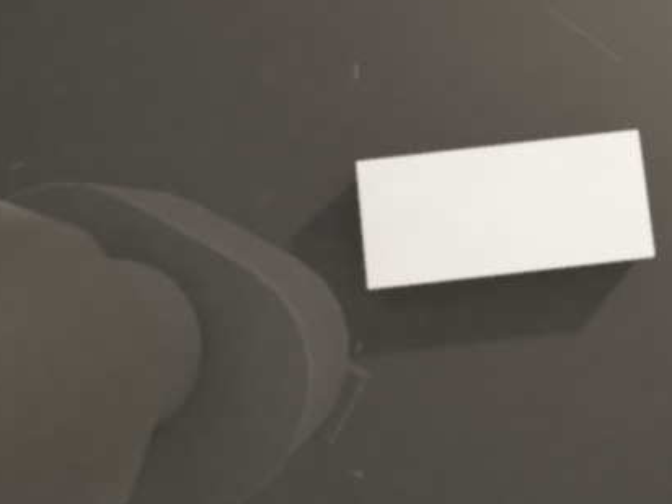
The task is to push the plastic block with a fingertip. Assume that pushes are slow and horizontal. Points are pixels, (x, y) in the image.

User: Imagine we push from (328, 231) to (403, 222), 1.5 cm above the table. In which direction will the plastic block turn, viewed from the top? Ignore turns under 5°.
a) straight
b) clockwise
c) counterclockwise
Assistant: a
